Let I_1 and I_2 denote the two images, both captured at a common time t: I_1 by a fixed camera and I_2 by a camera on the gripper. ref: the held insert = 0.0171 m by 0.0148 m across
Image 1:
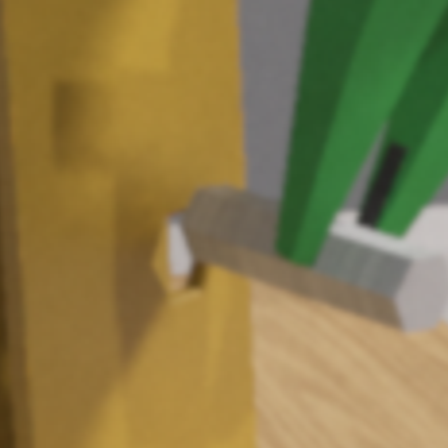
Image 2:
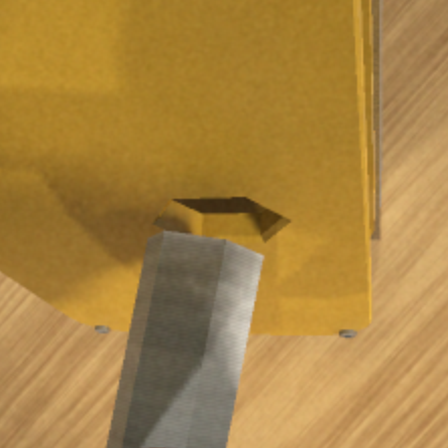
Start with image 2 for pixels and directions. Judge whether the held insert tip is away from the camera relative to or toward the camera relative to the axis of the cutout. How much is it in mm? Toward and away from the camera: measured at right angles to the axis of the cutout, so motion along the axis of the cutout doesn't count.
Toward, 7 mm
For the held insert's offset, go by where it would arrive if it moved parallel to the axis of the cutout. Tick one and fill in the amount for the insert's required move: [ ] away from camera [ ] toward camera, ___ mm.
Away from camera, 7 mm
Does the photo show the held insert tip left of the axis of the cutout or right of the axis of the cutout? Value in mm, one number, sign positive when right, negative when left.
-2
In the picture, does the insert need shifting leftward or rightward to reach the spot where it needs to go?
It needs shifting rightward.
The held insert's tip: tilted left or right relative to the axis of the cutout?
Right
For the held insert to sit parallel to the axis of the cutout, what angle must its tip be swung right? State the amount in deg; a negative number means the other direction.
-7
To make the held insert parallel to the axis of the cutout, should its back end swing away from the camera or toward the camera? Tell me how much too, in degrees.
Toward, 9°
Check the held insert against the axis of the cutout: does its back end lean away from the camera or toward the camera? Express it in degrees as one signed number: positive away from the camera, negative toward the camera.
9
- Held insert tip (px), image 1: [208, 220]
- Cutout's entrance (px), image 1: [185, 254]
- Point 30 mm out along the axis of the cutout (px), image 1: [302, 268]
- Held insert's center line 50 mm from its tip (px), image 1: [385, 280]
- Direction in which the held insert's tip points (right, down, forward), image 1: [-0.72, -0.26, 0.64]
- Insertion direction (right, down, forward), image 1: [-0.82, -0.12, 0.57]
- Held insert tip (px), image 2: [204, 246]
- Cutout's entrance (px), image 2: [220, 222]
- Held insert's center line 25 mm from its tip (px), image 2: [170, 418]
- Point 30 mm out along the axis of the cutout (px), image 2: [206, 415]
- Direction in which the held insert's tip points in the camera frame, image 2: [0.19, -0.98, 0.04]
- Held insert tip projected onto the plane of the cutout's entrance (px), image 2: [207, 203]
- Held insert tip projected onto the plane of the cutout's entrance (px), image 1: [183, 218]
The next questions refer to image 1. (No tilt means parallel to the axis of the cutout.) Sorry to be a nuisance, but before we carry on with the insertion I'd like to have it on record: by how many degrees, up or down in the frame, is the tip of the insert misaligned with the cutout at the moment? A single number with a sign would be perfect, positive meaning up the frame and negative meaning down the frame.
+9°
